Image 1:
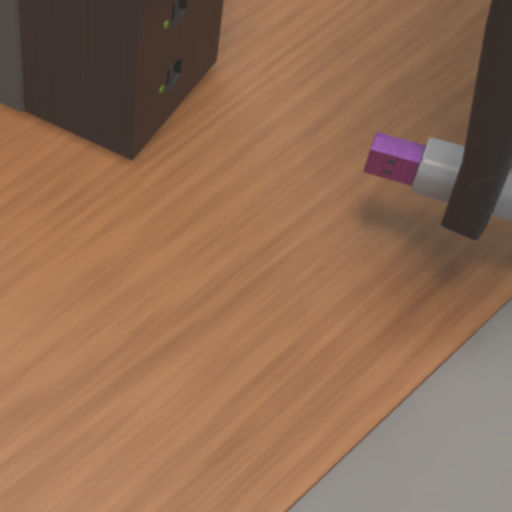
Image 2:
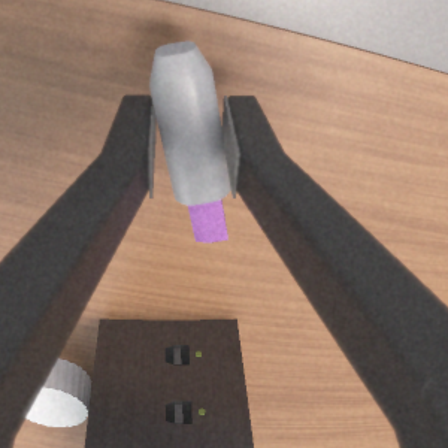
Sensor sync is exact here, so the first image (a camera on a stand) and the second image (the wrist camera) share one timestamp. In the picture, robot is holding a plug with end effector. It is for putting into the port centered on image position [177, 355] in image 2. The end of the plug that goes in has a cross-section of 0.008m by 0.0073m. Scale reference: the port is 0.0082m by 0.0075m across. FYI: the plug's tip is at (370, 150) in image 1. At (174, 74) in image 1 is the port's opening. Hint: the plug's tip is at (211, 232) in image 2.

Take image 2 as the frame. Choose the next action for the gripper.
Tilt the plug's back end 11.1° to the right, pivoting on its tip. Move the plug 7.8 mm to the left and 9.4 mm away from the viewer. Then guide it straight in.
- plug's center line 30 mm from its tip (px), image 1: (495, 185)
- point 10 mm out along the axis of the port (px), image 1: (206, 88)
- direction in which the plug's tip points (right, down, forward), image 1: [-0.92, -0.32, 0.24]
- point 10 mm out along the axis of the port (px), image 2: (177, 335)
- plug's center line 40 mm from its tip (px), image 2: (179, 69)
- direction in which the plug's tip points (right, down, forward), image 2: [0.17, 0.90, 0.40]
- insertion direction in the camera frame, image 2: [-0.02, 0.90, 0.43]
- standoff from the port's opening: 58.2 mm
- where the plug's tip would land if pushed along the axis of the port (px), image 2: (202, 379)
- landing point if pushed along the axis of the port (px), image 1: (161, 62)
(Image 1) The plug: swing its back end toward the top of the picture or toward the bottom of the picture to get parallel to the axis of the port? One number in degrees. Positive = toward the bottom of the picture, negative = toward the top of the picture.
6.9
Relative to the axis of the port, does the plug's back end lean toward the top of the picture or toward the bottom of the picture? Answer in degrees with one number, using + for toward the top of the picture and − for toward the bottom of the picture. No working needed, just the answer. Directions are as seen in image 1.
6.9
